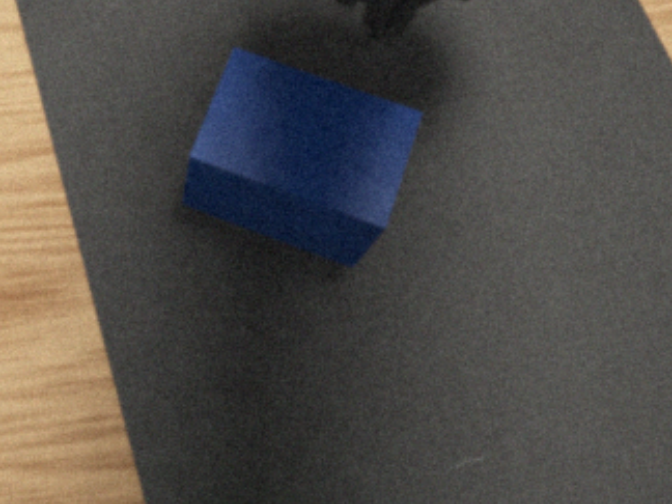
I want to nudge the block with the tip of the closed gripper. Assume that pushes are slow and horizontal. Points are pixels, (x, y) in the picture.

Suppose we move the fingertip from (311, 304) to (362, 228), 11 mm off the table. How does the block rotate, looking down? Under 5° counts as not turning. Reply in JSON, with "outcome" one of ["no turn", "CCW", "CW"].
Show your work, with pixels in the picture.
In the picture, it goes mostly up.
The center of mass is at (295, 161). Projected to the push's height, it's at (289, 174).
The push's line passes right of the center of mass.
Pushing up, right of the center of mass, turns it counterclockwise.
Answer: {"outcome": "CCW"}
